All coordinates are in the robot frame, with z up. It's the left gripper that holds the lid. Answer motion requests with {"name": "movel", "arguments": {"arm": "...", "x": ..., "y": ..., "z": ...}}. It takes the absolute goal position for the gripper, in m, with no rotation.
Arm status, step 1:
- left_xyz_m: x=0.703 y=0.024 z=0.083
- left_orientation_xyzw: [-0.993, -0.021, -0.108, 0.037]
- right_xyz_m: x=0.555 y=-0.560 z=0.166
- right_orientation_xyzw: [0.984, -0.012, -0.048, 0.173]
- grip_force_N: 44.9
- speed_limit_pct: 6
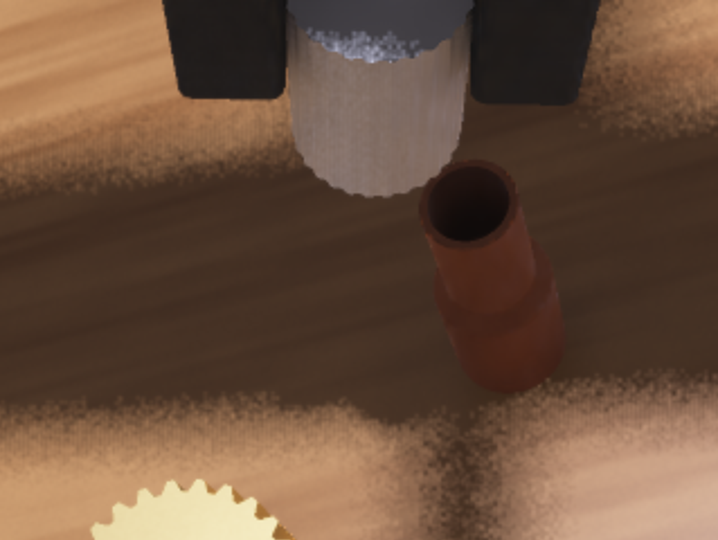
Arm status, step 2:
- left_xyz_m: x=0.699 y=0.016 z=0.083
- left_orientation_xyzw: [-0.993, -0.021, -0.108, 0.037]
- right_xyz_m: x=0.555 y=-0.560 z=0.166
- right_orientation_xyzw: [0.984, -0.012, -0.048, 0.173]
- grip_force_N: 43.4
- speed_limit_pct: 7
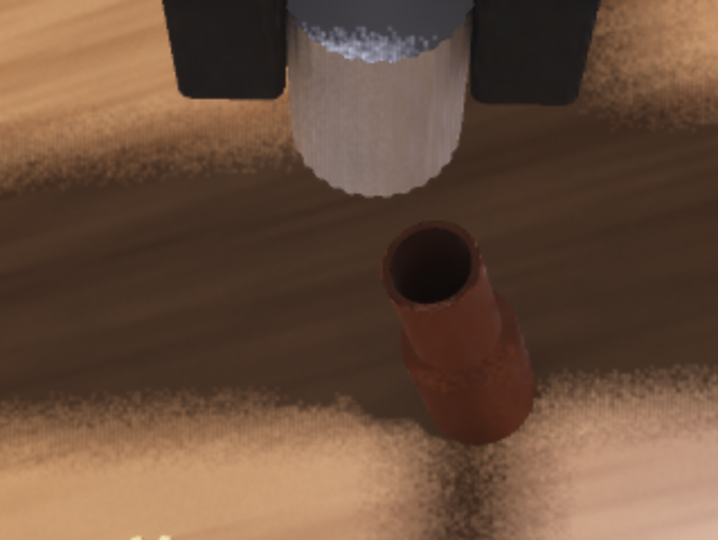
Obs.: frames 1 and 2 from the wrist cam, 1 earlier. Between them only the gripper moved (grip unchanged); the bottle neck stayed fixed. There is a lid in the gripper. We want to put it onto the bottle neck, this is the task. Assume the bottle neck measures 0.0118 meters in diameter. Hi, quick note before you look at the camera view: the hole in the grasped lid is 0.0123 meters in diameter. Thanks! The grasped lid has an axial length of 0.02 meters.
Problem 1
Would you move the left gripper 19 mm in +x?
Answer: {"name": "movel", "arguments": {"arm": "left", "x": 0.718, "y": 0.016, "z": 0.083}}
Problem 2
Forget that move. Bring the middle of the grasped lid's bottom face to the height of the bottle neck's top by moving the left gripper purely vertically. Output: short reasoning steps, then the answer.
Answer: Now at x=0.699 y=0.016 z=0.083
Move by x=0.000 y=0.000 z=-0.029
x: 0.699 + 0.000 = 0.699
y: 0.016 + 0.000 = 0.016
z: 0.083 - 0.029 = 0.054
=> {"name": "movel", "arguments": {"arm": "left", "x": 0.699, "y": 0.016, "z": 0.054}}
